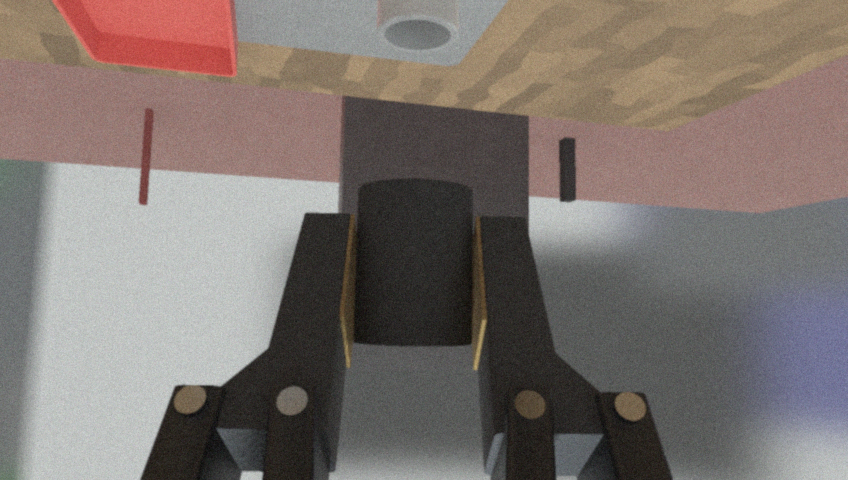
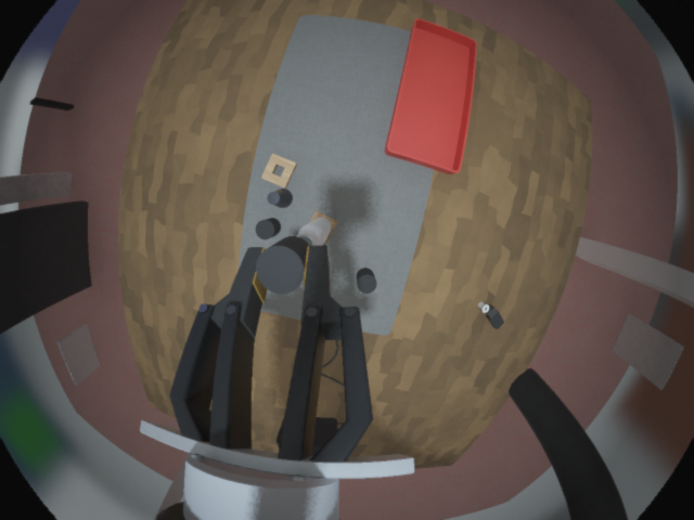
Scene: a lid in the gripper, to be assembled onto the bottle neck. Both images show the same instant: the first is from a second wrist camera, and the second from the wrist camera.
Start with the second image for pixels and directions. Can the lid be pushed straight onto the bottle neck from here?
Yes. It's lined up and straight, so guide it straight on.
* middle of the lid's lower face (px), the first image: (415, 190)
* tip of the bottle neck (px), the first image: (417, 35)
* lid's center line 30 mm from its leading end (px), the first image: (412, 336)
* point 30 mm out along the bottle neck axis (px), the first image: (414, 173)
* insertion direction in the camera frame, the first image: [0.02, -0.99, 0.11]
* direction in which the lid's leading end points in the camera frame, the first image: [0.02, -0.99, 0.11]
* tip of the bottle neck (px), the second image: (303, 245)
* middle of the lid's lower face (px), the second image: (293, 255)
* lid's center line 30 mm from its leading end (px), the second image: (280, 269)
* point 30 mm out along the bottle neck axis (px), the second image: (295, 254)
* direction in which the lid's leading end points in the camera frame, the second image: [0.00, -0.24, 0.97]
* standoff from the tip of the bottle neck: 33.6 mm
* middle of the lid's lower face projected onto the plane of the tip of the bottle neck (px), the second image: (303, 245)
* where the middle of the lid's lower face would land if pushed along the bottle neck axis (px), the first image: (418, 36)
